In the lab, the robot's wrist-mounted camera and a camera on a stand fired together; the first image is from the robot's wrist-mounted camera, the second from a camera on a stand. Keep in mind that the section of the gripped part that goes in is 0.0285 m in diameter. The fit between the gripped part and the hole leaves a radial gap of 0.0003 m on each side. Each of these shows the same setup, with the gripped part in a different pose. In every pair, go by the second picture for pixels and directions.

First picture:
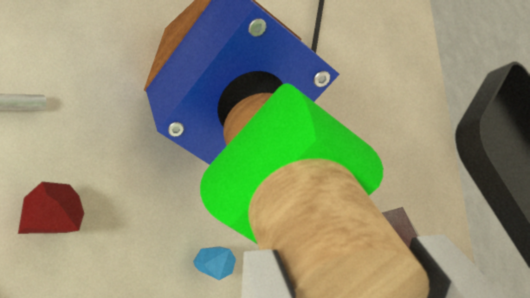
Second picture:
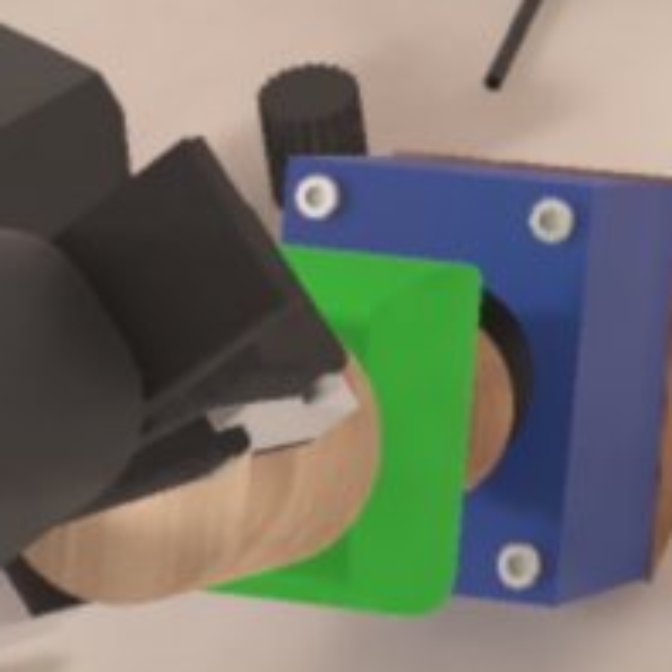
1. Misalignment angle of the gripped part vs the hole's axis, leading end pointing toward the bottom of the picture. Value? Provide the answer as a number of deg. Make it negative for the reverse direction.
-0.9
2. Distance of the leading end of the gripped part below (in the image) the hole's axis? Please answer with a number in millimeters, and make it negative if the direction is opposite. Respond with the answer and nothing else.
3.4
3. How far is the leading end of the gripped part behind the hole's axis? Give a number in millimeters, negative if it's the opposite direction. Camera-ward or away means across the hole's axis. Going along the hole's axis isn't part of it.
-1.1
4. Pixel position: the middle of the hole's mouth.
(438, 376)

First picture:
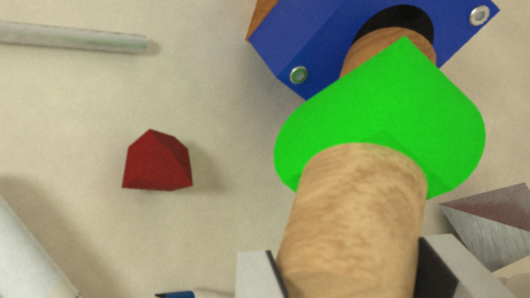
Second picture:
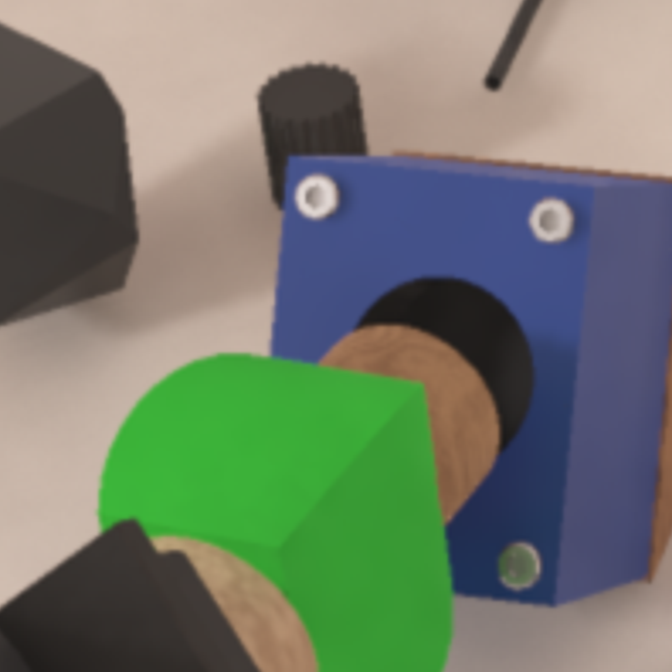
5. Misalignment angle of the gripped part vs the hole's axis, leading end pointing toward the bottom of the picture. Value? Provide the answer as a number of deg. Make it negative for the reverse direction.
-26.7
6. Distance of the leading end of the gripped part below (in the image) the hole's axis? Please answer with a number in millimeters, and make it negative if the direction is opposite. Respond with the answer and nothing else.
3.8
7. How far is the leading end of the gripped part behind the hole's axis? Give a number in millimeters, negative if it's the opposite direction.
1.8
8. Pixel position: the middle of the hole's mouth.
(438, 376)

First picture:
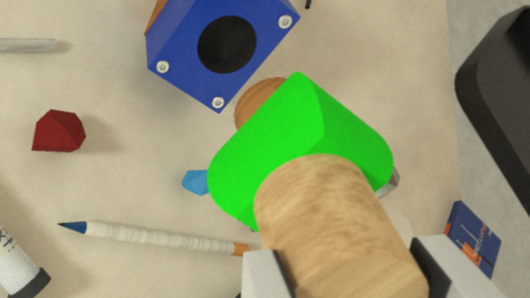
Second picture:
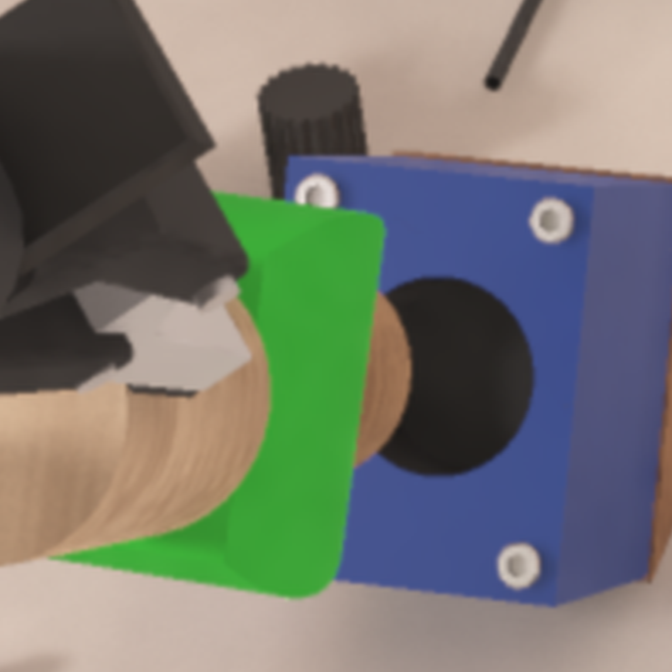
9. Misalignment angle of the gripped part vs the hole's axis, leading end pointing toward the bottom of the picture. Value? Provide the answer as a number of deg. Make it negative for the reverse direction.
0.0
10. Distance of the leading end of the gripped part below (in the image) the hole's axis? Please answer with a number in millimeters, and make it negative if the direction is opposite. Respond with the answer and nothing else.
-3.3
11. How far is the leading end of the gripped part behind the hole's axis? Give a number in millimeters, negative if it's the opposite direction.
-6.4
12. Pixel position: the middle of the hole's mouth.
(438, 376)

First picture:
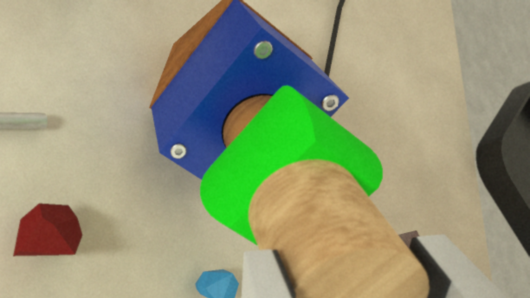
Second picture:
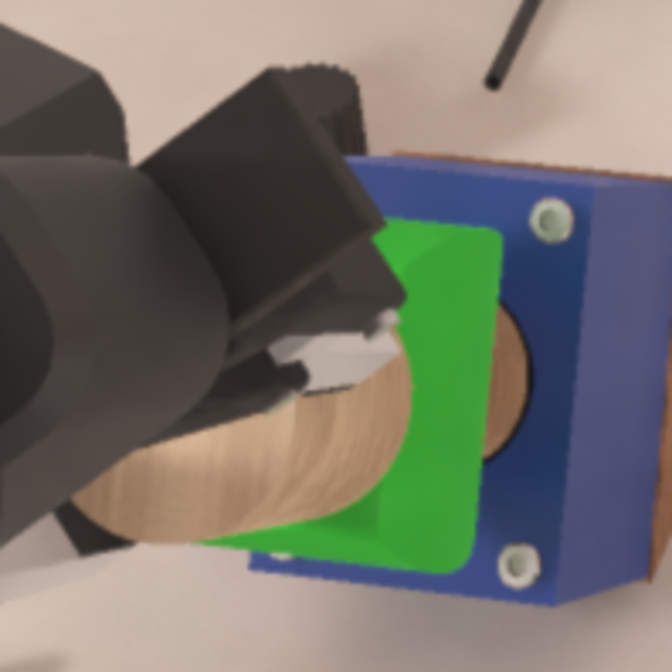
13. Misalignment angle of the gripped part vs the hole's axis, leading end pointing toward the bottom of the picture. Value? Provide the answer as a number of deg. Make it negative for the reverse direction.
0.4
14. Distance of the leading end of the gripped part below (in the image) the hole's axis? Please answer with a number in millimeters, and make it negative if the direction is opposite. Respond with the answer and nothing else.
-0.3
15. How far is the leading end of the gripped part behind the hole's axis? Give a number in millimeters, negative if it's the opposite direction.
0.0
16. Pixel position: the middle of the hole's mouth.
(438, 376)

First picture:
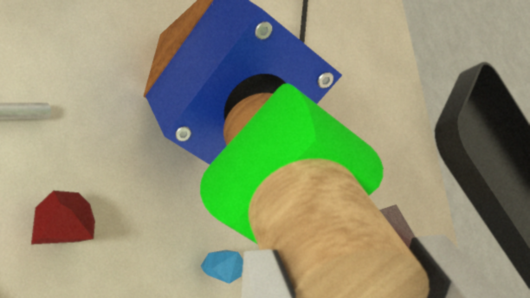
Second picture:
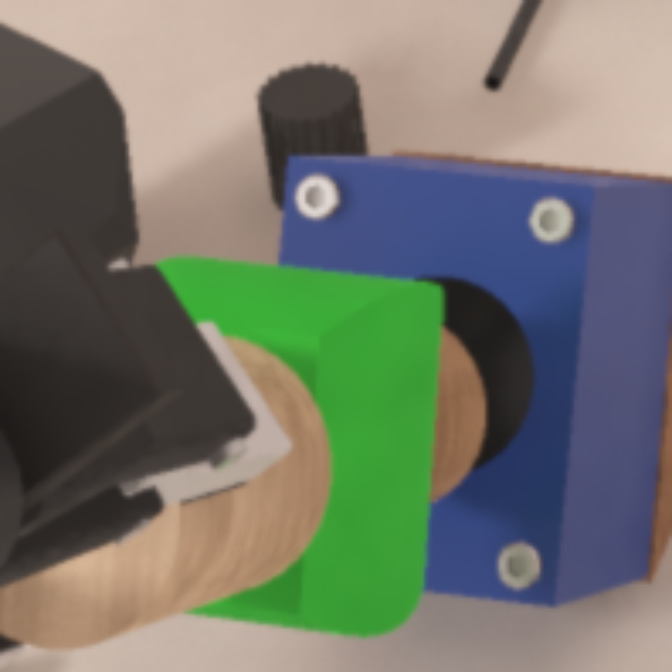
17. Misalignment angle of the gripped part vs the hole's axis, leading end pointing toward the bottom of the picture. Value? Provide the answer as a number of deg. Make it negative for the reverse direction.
-3.2
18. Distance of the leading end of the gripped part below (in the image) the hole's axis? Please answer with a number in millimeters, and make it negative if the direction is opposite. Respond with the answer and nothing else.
3.6
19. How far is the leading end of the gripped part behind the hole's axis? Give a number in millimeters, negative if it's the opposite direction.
2.6
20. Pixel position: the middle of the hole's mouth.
(438, 376)

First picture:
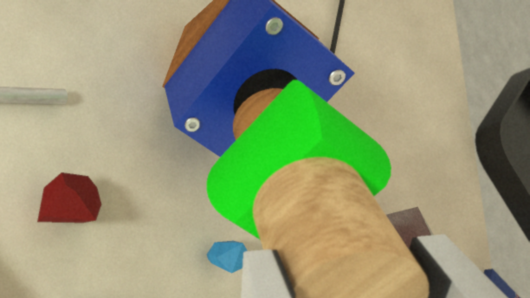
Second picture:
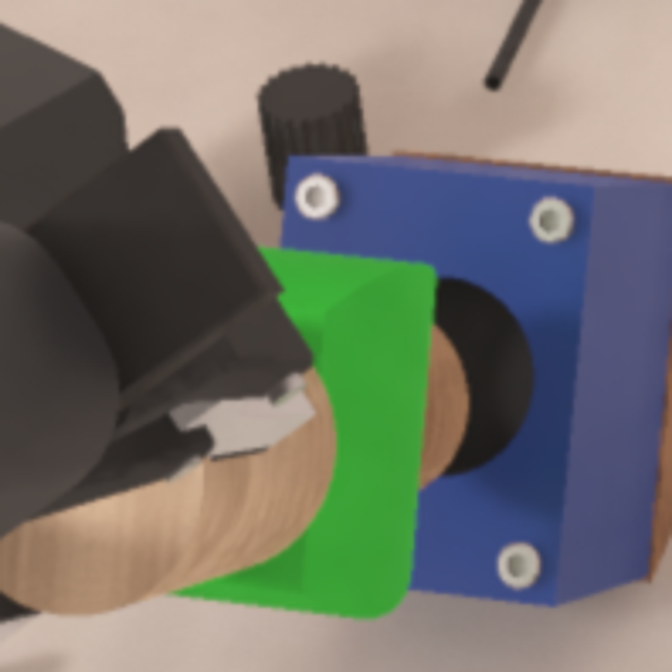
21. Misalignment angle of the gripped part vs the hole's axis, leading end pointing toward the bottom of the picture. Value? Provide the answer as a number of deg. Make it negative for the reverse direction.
-1.9
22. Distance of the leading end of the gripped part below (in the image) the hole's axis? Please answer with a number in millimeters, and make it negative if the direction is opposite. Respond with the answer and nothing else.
2.0
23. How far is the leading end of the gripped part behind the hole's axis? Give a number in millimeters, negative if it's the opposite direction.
3.6
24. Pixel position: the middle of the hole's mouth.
(438, 376)
